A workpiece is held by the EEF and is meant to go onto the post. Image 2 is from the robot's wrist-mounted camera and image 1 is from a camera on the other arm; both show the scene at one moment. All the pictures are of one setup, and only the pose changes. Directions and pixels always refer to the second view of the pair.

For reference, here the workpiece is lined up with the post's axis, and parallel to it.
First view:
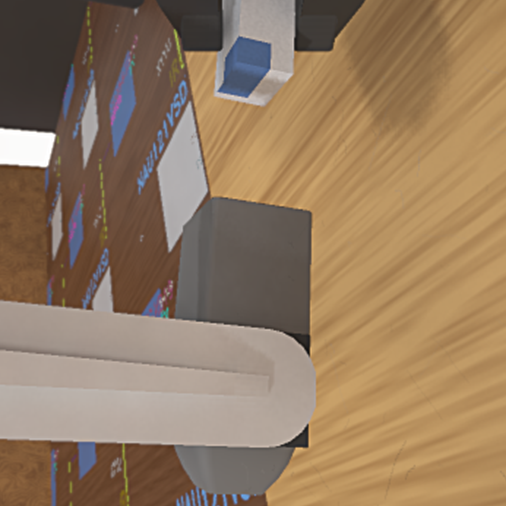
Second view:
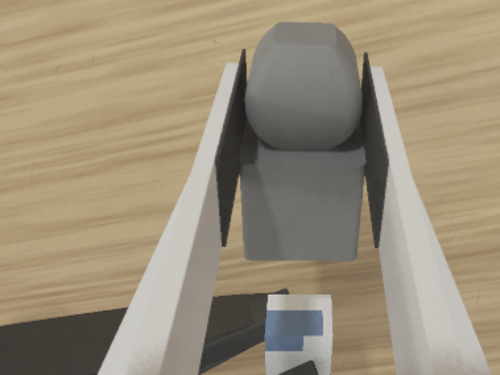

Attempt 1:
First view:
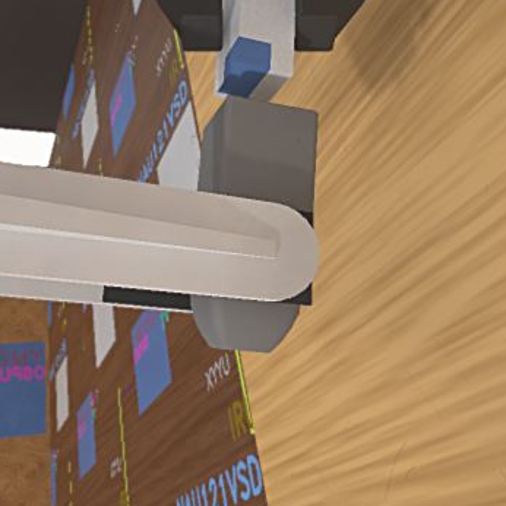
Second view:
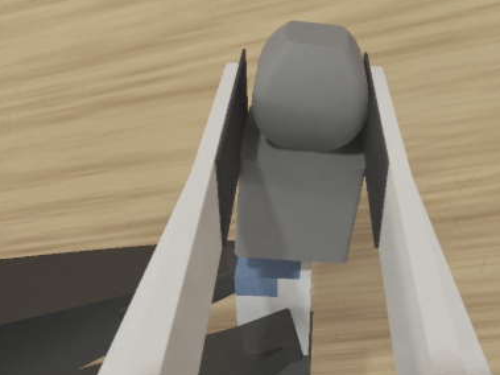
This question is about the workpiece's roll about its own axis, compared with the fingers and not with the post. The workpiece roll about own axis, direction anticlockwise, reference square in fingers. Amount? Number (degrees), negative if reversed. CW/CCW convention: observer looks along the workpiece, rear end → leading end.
0
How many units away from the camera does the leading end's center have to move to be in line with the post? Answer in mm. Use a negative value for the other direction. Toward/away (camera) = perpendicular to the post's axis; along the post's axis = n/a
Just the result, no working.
-2
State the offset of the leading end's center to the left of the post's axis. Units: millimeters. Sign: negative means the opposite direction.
-4
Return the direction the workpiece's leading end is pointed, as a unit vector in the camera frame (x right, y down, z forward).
[-0.13, 0.86, 0.49]
